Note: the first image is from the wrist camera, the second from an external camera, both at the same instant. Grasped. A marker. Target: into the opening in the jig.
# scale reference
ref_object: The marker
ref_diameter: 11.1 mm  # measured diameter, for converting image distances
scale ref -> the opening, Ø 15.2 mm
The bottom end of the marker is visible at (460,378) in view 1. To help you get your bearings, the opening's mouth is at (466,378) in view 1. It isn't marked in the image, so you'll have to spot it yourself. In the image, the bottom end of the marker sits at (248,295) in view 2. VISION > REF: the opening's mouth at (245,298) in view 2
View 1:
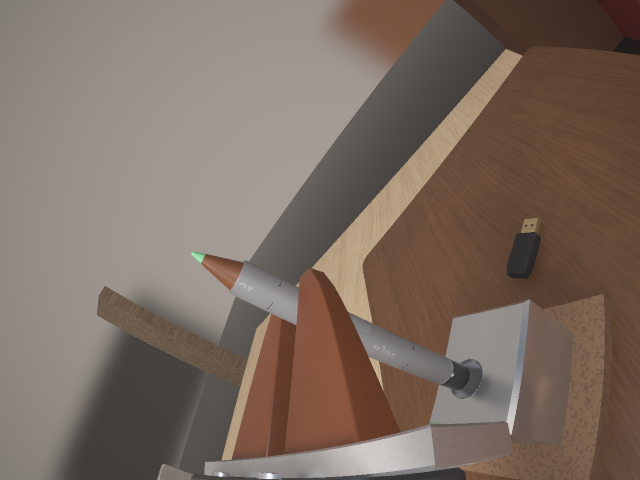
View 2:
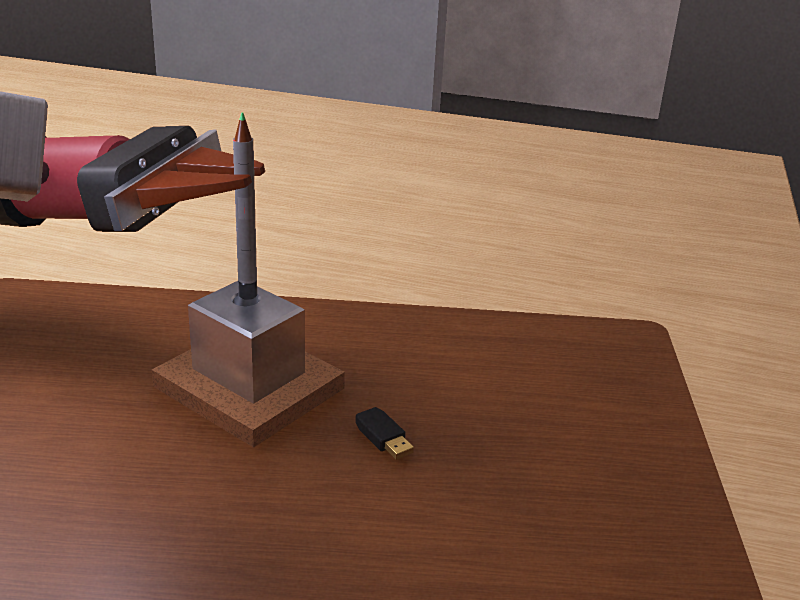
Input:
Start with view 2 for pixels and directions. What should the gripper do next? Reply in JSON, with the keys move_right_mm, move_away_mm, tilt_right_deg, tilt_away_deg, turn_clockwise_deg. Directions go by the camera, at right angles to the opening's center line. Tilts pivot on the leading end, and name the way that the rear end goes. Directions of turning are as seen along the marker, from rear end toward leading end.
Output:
{"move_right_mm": -1.3, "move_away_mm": -1.4, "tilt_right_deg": 0, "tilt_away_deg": -1, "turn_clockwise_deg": 0}
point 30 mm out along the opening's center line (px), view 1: (415,357)
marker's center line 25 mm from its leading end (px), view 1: (418,361)
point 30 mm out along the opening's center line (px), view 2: (244,254)
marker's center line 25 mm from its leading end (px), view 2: (246,258)
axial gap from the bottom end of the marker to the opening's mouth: 0.001 m
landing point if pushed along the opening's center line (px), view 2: (248,297)
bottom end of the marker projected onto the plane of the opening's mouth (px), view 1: (462,379)
